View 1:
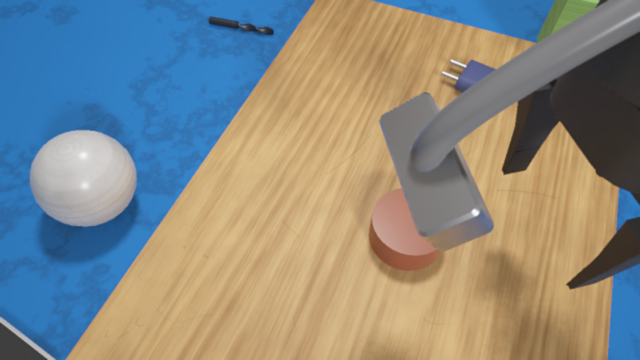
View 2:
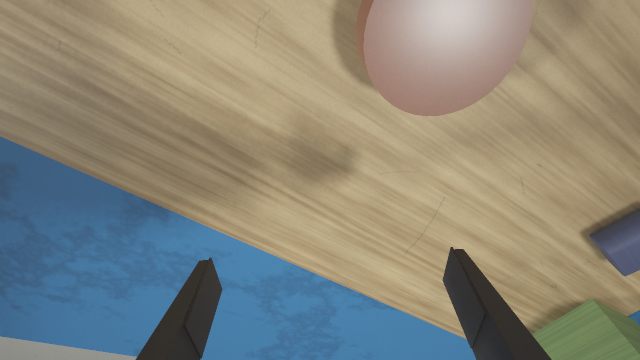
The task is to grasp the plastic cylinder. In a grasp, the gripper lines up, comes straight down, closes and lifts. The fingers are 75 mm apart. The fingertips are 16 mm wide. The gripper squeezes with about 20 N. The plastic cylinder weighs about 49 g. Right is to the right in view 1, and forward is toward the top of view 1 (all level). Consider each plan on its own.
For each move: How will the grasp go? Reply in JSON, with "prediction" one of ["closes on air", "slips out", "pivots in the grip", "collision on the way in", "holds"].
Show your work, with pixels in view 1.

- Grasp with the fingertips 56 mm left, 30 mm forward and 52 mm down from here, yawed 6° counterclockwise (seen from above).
Open fingertips: (403, 180) and (452, 267)
Their height above the table: 13 mm
Way in: clear.
The fingers overlap it by 12 mm from their tips.
Width at the pads: 50 mm
Once gripped, the pads press on it about 15° from head-on.
Weight: about 49 g
Center of mass: (408, 228), 15 mm horizontally from the middle of where it's gripped
The pads can hold that.
Answer: {"prediction": "holds"}

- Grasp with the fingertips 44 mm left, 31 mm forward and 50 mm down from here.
Open fingertips: (423, 177) and (464, 266)
Their height above the table: 14 mm
Way in: clear.
The fingers overlap it by 10 mm from their tips.
They meet a corner or a slope.
That's too steep for friction to hold.
Answer: {"prediction": "slips out"}

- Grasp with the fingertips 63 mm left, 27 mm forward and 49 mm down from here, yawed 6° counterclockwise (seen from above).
Open fingertips: (394, 183) and (443, 270)
Their height above the table: 15 mm
Way in: clear.
The fingers overlap it by 9 mm from their tips.
Width at the pads: 52 mm
Once gripped, the pads press on it head-on.
Weight: about 49 g
Center of mass: (408, 228), 6 mm horizontally from the middle of where it's gripped
The pads can hold that.
Answer: {"prediction": "holds"}

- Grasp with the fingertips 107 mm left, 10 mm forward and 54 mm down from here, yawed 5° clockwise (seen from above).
Open fingertips: (345, 202) and (366, 299)
Their height above the table: 11 mm
Way in: clear.
Between the pads: nothing. They close 5 mm to the side of it.
Answer: {"prediction": "closes on air"}

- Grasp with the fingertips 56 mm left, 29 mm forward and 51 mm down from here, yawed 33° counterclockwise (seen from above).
Open fingertips: (384, 192) and (471, 255)
Their height above the table: 13 mm
Way in: clear.
The fingers overlap it by 11 mm from their tips.
Width at the pads: 51 mm
Once gripped, the pads press on it about 15° from head-on.
Weight: about 49 g
Center of mass: (408, 228), 12 mm horizontally from the middle of where it's gripped
The pads can hold that.
Answer: {"prediction": "holds"}

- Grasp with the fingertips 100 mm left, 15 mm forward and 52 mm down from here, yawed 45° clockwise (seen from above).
Open fingertips: (338, 284) and (389, 202)
Their height above the table: 12 mm
Way in: a finger hits the plastic cylinder at (402, 198).
Answer: {"prediction": "collision on the way in"}

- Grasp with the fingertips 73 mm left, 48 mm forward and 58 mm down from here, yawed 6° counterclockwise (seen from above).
Open fingertips: (378, 166) and (422, 247)
Their height above the table: 7 mm
Way in: a finger hits the plastic cylinder at (437, 233).
Answer: {"prediction": "collision on the way in"}

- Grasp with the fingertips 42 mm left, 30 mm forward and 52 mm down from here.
Open fingertips: (426, 180) and (467, 269)
Their height above the table: 13 mm
Way in: clear.
The fingers overlap it by 12 mm from their tips.
They meet a corner or a slope.
That's too steep for friction to hold.
Answer: {"prediction": "slips out"}
